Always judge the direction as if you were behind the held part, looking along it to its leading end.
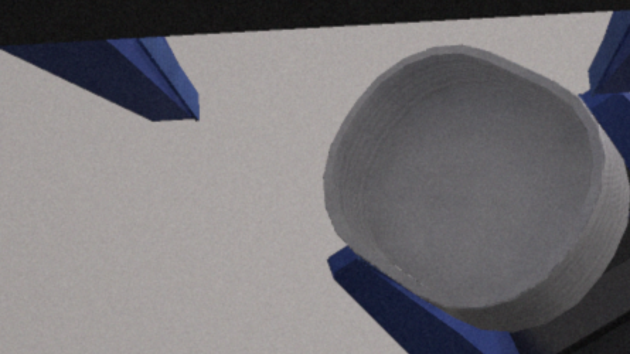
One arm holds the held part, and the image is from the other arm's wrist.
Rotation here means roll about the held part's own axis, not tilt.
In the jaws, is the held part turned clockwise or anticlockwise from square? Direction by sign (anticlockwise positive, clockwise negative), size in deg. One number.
-28.7
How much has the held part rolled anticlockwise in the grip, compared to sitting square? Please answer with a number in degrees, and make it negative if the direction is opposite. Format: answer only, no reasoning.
-28.7
